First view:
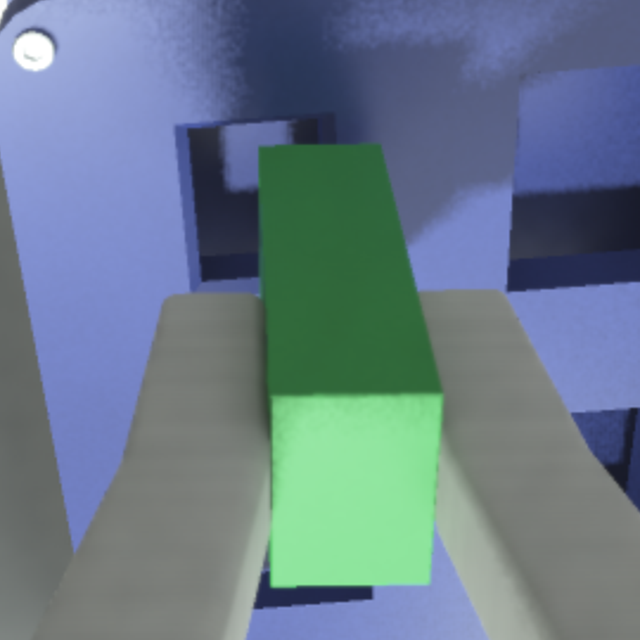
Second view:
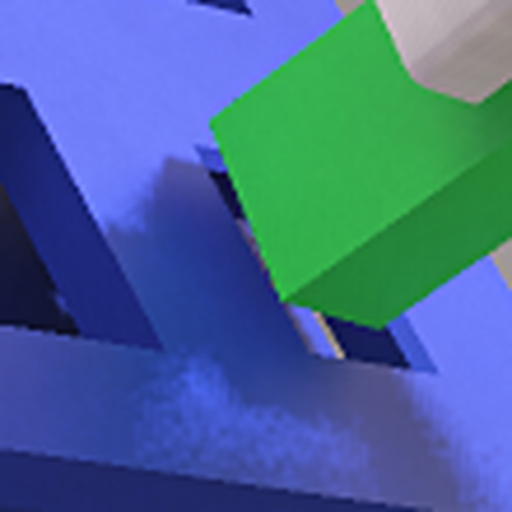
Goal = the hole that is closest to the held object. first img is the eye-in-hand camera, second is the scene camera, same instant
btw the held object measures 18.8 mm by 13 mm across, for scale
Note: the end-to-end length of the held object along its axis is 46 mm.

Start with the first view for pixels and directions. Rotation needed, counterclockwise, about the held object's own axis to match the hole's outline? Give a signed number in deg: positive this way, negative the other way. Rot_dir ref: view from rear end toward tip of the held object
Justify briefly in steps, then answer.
Across its tip, its midline runs from [259, 223] to [377, 221]
Matched to the hole, that would run from [259, 225] to [377, 218]
So it's rolled about 3° clockwise
Final answer: +3

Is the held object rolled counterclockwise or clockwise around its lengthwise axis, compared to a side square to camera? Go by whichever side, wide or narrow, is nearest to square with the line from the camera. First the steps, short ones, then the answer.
Across its tip, its midline runs from [259, 223] to [377, 221]
Square to the camera, that would run from [259, 229] to [377, 214]
So it's rolled about 7° clockwise
Final answer: Clockwise

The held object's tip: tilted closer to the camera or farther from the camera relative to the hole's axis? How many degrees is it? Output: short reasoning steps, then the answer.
Tip at [318, 222]
30 mm back along its center line: [338, 378]
If it were straight, that would be at [353, 403]
The difference has a component of 26.4 px closer to the camera
At about 8.47 px/mm, that's 26.4 / 8.47 = 3.1 mm
Its rear end leans asin(3.1 / 30) = 6° that way, so its tip points farther from the camera
Final answer: Farther, 6 degrees

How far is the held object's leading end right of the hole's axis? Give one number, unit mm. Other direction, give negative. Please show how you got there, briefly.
Tip at [318, 222], hole at [260, 209]
Gap along the axis ≈ 3.1 mm
Pushed straight in, it lands at [315, 207]
Its miss has a component of 54.8 px right
Scale that way ≈ 8.96 px/mm
Offset = 54.8 / 8.96 = 6.1 mm
Final answer: +6.1
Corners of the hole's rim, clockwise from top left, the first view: [187, 134], [323, 123], [327, 278], [201, 288]
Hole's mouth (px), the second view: [315, 259]
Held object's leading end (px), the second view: [291, 225]
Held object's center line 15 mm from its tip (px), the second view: [422, 131]
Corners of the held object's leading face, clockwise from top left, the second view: [206, 121], [302, 152], [378, 330], [279, 302]
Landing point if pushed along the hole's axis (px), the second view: [267, 247]

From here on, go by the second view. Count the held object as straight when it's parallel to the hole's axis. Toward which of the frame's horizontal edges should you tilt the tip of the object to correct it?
Toward the bottom edge

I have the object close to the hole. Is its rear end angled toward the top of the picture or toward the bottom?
Bottom
